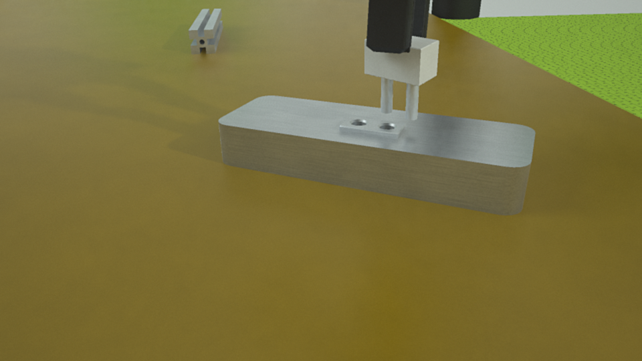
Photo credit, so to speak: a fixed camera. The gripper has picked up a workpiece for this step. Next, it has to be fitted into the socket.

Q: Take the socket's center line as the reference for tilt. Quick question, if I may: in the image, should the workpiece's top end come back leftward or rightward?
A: It should come back 2° rightward.
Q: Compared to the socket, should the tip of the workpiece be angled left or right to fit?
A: Left.
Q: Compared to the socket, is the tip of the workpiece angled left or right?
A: Right.
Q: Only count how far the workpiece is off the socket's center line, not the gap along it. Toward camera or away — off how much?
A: 5.5 mm away from the camera.
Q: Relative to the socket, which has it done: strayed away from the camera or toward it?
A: away
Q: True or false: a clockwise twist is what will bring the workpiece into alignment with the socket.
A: False
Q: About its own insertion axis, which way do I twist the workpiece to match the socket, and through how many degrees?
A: Counterclockwise, through 17 degrees.
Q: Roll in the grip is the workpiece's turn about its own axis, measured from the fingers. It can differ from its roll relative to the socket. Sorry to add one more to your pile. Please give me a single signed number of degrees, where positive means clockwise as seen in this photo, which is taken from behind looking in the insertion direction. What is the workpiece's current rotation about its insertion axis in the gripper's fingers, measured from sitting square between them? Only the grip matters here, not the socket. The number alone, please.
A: 17
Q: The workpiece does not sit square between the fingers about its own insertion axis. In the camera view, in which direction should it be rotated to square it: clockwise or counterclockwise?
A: Counterclockwise
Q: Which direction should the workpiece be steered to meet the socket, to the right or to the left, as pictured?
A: It should be steered to the left.
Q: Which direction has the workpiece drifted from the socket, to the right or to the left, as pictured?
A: It has drifted to the right.
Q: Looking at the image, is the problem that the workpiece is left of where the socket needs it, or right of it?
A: It's right of it.
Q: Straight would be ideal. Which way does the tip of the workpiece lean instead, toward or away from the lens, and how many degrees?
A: Away from the lens, 6°
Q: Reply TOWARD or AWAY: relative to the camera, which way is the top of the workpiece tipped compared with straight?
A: TOWARD
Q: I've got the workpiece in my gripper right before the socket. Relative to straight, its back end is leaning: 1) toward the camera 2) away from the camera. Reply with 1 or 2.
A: 1
